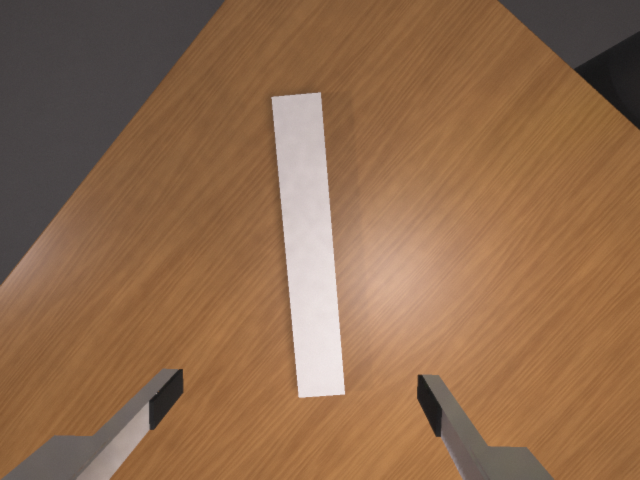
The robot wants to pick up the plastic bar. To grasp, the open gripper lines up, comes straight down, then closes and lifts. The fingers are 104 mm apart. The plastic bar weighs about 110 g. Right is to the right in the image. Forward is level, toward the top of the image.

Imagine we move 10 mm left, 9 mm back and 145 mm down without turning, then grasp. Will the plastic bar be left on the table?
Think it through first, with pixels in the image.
Open fingertips: (239, 310) and (360, 313)
Their height above the table: 6 mm
Way in: clear.
The fingers overlap it by 7 mm from their tips.
Width at the pads: 39 mm
Once gripped, the pads press on it head-on.
Weight: about 110 g
Center of mass: (309, 249), 55 mm horizontally from the middle of where it's gripped
The pads can hold that.
Answer: No
